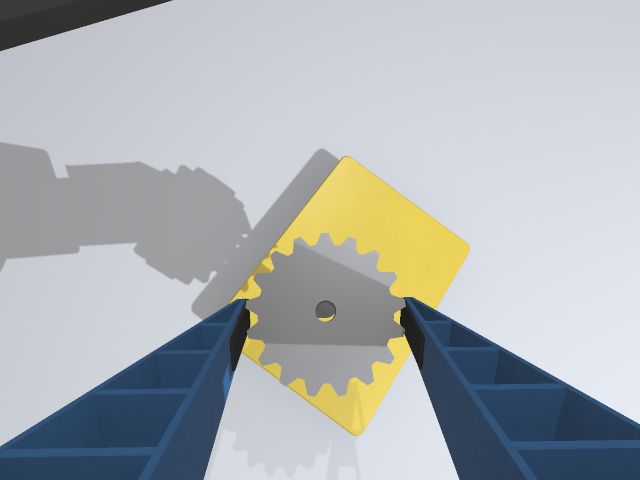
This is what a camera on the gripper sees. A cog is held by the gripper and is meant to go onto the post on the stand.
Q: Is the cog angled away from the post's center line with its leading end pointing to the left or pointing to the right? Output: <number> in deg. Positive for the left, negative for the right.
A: -8.6
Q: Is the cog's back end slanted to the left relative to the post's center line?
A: Yes
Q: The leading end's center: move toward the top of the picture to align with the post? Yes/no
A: Yes
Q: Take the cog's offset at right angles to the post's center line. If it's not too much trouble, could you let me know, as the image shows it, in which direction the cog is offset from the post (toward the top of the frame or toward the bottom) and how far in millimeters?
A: Toward the bottom of the frame, 1.2 mm
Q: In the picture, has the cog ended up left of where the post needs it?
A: Yes
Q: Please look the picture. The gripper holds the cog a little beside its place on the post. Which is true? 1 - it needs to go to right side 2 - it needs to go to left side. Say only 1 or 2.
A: 1
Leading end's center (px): (325, 311)
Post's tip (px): (327, 308)
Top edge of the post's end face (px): (327, 299)
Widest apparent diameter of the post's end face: 18 px
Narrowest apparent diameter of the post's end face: 18 px
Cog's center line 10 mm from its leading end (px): (325, 311)
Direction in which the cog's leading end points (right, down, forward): [-0.01, 0.22, 0.97]
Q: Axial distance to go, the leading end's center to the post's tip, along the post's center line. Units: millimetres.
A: Hard to tell when looking along the axis: probably 0 to 7 mm. A look from the side would settle it.
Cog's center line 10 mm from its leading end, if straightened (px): (330, 311)
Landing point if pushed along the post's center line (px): (323, 311)
